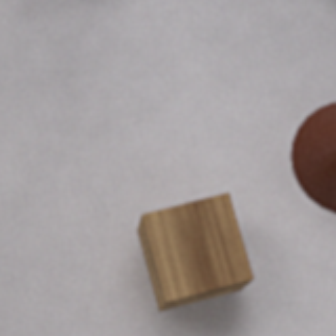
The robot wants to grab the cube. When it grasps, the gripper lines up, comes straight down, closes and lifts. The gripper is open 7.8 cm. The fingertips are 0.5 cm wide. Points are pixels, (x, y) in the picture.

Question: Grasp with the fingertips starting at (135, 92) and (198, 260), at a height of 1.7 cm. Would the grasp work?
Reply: No.
